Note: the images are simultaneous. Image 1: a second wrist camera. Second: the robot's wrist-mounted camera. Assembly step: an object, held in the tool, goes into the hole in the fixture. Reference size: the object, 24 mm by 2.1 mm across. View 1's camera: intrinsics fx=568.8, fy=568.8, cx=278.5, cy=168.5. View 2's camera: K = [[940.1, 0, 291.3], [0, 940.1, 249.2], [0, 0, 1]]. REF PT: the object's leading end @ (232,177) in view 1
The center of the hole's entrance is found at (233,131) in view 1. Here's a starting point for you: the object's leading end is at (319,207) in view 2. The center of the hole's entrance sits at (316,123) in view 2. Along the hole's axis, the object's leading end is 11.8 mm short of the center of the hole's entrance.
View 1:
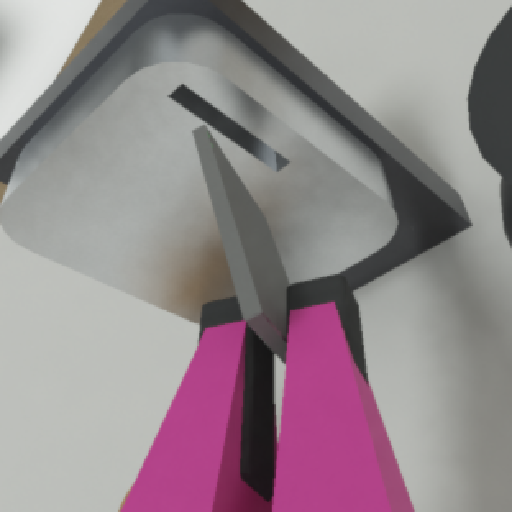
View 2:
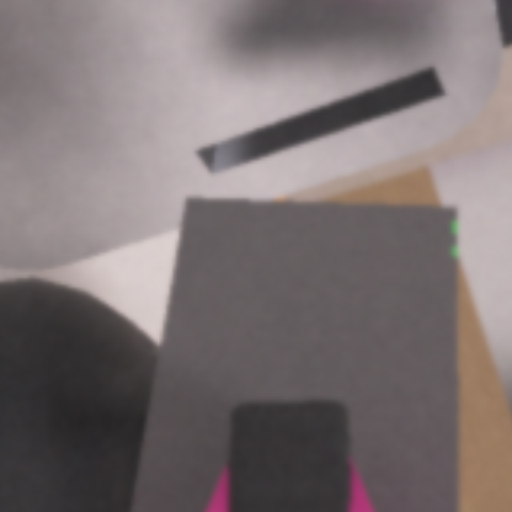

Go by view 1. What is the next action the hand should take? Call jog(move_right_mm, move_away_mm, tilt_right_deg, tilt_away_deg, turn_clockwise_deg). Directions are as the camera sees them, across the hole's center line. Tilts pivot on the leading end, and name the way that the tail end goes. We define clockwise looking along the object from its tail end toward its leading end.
jog(0.3, 0.6, -12, 2, -23)
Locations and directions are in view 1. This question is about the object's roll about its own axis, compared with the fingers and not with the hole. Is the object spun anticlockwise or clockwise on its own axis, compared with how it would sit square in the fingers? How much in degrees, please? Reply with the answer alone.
0 deg
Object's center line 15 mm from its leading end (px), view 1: (255,250)
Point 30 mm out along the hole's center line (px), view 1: (235,277)
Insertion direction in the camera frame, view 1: [-0.07, -0.70, 0.71]
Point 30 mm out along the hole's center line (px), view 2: (306,372)
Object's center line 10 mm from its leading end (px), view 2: (311,305)
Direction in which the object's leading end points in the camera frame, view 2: [0.08, -0.85, 0.52]
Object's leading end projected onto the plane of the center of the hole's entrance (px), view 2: (322,123)
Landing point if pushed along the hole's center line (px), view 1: (231,128)
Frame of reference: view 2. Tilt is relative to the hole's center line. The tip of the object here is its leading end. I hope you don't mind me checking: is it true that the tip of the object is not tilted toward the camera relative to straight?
No
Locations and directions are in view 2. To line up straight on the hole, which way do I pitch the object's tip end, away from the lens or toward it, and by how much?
Away from the lens, 12°
